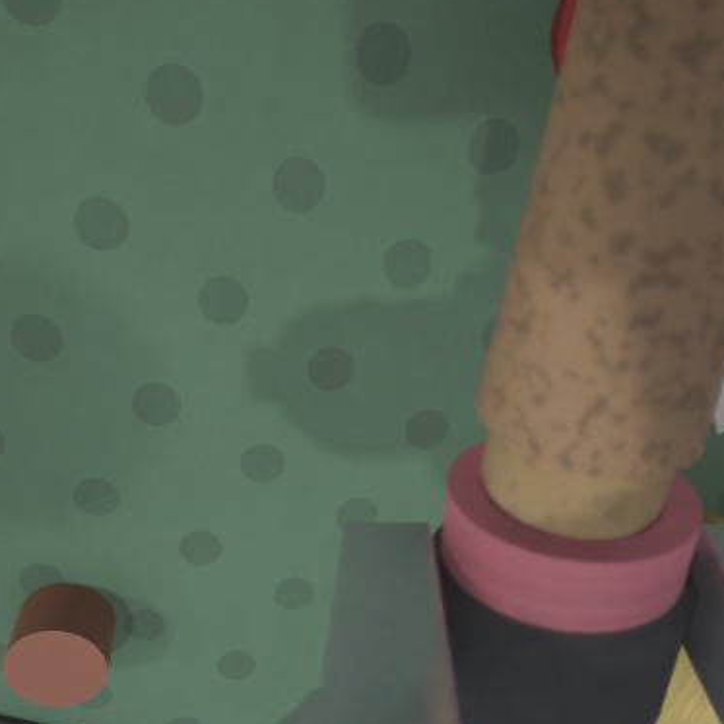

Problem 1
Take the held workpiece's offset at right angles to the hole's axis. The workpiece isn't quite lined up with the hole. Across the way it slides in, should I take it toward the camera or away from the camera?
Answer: away

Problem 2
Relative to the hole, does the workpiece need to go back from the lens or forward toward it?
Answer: Back from the lens, 10 mm.

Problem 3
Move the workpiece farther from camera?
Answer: Yes

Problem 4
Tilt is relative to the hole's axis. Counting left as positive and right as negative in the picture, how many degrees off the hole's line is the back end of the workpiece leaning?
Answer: -3.9°
